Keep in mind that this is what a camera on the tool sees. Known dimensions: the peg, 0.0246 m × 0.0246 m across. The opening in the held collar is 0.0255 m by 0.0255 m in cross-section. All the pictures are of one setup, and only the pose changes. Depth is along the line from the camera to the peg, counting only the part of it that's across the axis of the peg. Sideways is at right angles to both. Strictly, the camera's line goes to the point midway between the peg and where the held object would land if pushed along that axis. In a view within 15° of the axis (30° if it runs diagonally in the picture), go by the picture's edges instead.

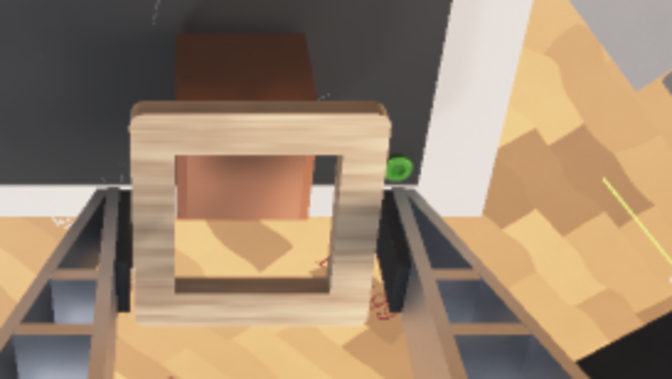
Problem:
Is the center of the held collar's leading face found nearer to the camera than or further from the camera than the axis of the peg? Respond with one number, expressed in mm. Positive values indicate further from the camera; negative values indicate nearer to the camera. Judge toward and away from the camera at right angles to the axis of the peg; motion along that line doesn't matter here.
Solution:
-5
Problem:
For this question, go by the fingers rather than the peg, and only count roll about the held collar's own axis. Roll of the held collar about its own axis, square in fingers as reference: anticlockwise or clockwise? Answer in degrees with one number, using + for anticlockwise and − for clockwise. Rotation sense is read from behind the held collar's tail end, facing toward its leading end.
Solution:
0
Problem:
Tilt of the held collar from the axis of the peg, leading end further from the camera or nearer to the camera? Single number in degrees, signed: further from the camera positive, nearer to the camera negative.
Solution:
8
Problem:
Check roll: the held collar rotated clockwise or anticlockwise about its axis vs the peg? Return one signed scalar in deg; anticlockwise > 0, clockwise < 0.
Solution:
0
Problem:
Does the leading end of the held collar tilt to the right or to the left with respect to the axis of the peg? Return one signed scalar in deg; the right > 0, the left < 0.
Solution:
-1
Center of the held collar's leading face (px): [253, 211]
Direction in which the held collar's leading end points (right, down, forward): [0.00, -0.53, 0.85]

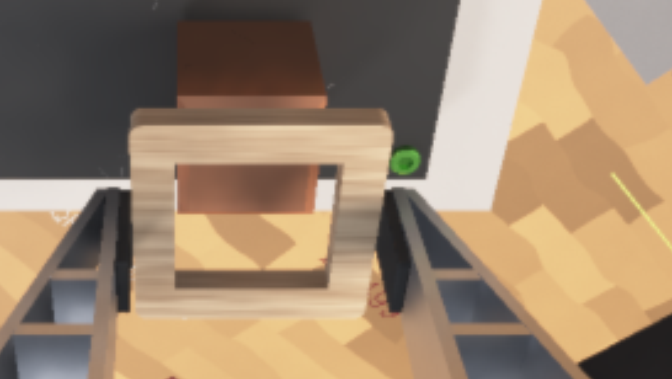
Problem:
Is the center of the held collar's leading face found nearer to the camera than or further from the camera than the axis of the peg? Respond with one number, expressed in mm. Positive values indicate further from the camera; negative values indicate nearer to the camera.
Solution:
0
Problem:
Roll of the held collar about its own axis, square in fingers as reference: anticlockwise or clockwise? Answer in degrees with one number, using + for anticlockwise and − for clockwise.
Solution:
0
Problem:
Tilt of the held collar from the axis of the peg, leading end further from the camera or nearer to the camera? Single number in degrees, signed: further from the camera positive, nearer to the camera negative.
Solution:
0
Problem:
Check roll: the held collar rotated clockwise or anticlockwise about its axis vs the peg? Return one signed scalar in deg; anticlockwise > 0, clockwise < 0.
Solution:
0
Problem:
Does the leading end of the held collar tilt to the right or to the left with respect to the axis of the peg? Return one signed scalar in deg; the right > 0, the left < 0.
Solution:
0
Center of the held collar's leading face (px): [253, 209]
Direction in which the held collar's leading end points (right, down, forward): [0.00, -0.64, 0.77]

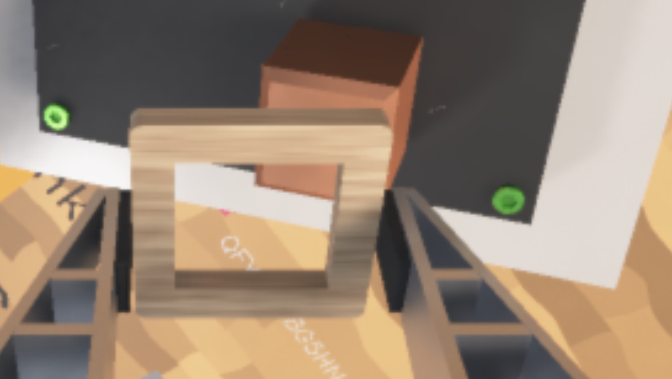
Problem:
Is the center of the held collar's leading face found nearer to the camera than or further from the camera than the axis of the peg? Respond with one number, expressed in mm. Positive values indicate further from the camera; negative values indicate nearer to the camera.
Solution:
2
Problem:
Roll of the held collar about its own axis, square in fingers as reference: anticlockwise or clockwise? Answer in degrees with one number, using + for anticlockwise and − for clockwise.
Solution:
0
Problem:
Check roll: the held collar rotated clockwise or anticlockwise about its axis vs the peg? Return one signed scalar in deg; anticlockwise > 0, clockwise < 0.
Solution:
0
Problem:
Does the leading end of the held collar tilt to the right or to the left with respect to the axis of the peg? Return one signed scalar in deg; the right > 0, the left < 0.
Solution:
-21
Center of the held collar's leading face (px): [253, 209]
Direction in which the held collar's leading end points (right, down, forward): [0.00, -0.64, 0.77]
